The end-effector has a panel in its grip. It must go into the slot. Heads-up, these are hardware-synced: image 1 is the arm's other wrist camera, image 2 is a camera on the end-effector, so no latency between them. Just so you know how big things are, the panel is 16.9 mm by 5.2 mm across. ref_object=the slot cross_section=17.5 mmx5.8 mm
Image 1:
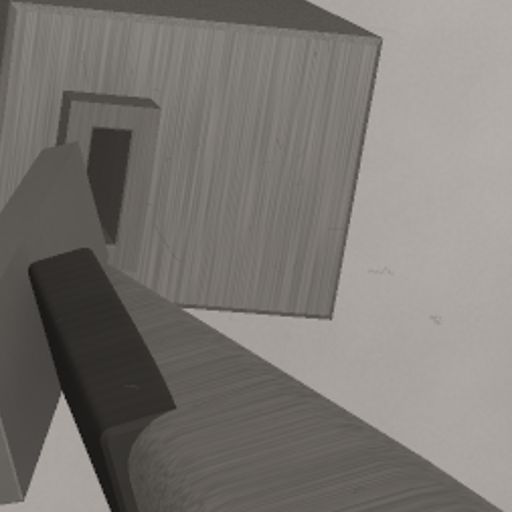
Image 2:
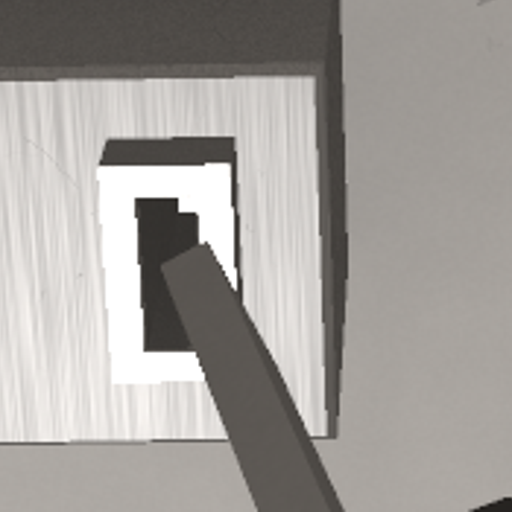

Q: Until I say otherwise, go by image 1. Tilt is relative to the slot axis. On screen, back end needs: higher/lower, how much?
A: Lower, 2°
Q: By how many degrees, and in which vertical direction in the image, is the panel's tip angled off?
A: 2° down
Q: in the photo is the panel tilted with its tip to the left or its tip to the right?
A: right
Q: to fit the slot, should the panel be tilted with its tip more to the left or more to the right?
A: left
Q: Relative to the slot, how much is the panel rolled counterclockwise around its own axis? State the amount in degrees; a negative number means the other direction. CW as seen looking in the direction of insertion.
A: 22
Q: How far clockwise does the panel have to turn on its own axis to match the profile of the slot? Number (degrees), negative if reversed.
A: 22
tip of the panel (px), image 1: x=75, y=202
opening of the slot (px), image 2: x=170, y=275
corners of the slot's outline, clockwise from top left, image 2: x=137, y=199, x=194, y=198, x=202, y=349, x=146, y=350
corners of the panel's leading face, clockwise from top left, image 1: x=42, y=148, x=78, y=140, x=109, y=255, x=73, y=262
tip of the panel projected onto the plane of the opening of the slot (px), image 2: x=226, y=273
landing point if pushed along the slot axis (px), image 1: x=65, y=184
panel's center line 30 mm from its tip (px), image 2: x=295, y=492
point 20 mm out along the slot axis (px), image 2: x=145, y=383
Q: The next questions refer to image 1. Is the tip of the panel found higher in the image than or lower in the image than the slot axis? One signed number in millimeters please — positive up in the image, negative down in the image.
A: 0.5
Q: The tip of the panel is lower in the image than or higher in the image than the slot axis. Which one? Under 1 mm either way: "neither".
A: neither
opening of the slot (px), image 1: x=104, y=187
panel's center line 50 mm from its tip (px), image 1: x=18, y=321
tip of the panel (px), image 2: x=219, y=316
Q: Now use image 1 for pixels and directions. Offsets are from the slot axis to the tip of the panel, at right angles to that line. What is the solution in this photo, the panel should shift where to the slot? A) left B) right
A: B
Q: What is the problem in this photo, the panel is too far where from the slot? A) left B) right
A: A
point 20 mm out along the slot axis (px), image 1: x=135, y=231
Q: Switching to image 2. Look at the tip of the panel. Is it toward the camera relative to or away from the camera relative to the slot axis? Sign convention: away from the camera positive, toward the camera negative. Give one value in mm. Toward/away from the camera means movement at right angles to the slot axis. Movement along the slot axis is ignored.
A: -1.4
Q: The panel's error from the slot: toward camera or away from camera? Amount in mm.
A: Toward camera, 1.4 mm.
